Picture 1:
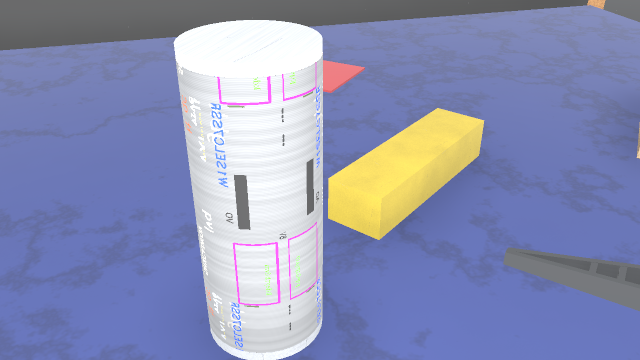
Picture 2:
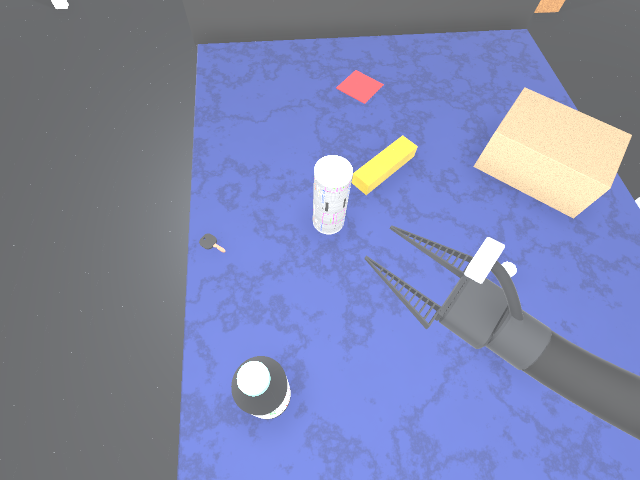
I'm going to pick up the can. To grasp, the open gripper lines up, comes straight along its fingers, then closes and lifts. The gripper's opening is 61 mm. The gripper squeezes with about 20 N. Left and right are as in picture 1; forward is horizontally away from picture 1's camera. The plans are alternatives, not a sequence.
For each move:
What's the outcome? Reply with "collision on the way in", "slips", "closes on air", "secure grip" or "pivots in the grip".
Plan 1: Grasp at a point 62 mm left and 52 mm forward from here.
slips
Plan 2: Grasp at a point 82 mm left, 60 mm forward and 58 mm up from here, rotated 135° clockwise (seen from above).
secure grip
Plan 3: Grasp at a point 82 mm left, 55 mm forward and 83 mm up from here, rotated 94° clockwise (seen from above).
closes on air
